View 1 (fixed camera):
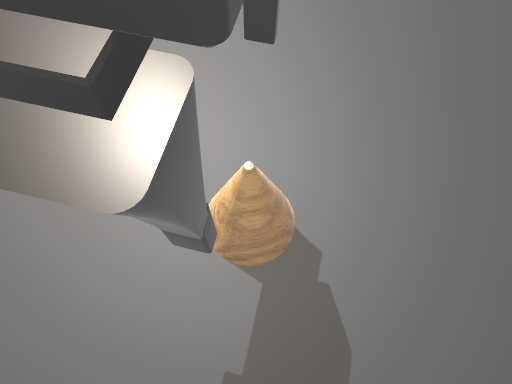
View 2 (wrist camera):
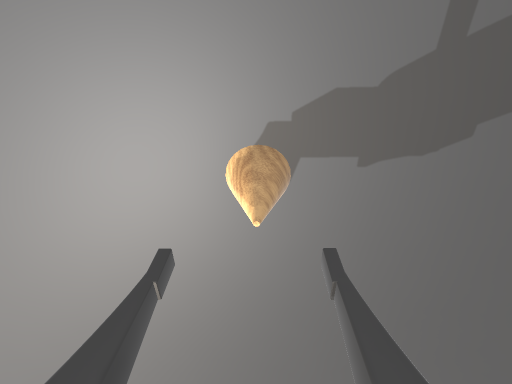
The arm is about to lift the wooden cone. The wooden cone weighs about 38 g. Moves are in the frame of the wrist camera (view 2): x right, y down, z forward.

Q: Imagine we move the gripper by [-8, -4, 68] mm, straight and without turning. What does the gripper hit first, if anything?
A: Nothing

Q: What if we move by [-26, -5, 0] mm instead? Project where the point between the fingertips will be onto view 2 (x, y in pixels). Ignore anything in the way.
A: [202, 248]

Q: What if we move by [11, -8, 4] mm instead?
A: [265, 240]

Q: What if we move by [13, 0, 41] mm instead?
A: [266, 242]

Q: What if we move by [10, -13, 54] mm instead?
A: [261, 222]

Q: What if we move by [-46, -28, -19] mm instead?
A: [156, 211]

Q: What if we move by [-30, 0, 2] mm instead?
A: [195, 255]

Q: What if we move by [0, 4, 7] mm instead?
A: [247, 259]

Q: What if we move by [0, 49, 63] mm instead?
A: [249, 297]
